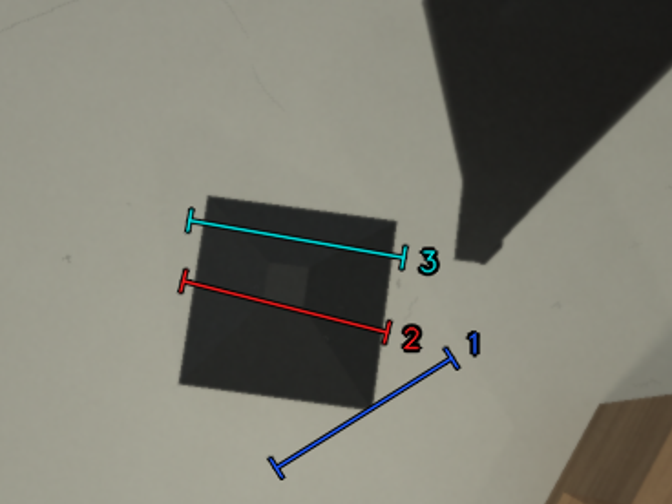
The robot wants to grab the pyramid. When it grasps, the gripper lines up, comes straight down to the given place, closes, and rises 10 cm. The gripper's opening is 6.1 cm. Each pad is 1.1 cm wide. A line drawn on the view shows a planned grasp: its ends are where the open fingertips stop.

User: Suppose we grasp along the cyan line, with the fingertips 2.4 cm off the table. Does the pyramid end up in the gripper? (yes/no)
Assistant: no
